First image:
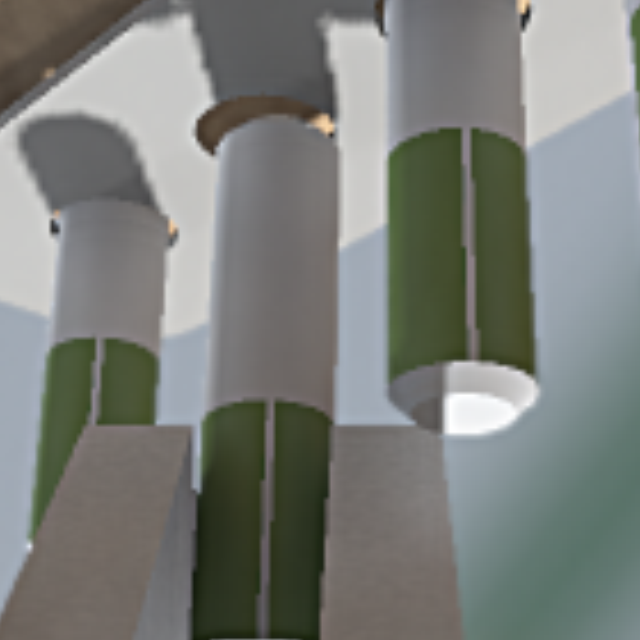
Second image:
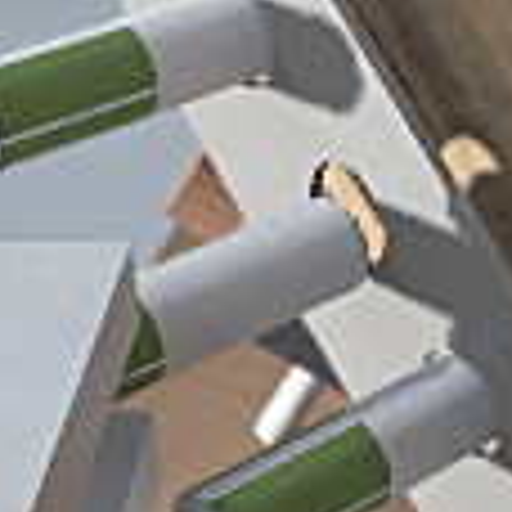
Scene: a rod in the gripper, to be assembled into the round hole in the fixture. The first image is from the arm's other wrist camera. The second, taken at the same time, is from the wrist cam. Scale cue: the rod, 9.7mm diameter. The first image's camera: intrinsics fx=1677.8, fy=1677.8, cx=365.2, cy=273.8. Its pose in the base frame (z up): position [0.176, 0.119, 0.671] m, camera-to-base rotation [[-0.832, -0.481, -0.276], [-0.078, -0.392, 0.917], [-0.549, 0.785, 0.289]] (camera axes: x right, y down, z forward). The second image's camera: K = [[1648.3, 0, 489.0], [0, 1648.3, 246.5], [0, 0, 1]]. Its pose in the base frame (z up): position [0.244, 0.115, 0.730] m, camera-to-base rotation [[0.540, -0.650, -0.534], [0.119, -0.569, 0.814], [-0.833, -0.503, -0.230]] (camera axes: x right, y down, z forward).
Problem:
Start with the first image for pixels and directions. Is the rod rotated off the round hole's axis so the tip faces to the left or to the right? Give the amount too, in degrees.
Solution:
0°
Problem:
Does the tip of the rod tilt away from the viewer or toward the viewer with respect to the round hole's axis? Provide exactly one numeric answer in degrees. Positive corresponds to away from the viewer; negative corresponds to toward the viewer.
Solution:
1
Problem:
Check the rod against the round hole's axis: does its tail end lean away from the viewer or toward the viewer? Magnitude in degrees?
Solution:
toward, 1°
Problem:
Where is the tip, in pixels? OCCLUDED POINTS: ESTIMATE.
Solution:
(280, 138)
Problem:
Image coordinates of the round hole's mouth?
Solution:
(265, 134)
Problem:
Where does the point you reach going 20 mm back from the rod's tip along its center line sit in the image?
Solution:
(271, 366)
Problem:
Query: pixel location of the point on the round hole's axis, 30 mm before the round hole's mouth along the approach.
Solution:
(252, 484)
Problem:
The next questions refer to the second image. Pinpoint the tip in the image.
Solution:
(346, 239)
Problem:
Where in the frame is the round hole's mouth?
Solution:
(346, 215)
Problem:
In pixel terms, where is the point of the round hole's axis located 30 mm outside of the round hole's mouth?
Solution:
(83, 329)
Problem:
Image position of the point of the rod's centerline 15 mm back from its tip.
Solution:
(222, 294)
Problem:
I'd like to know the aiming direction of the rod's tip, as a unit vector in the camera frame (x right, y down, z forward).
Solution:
[0.71, -0.35, 0.61]
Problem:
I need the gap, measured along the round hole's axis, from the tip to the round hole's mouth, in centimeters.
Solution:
0.15 cm
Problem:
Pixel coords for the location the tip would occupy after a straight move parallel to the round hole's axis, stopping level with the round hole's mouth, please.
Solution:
(358, 233)
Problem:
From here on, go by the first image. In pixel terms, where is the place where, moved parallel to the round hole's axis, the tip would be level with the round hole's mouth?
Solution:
(280, 122)
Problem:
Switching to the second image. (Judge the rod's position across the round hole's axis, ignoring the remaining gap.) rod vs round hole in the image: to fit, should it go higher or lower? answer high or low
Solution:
high
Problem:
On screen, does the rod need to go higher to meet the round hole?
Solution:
Yes
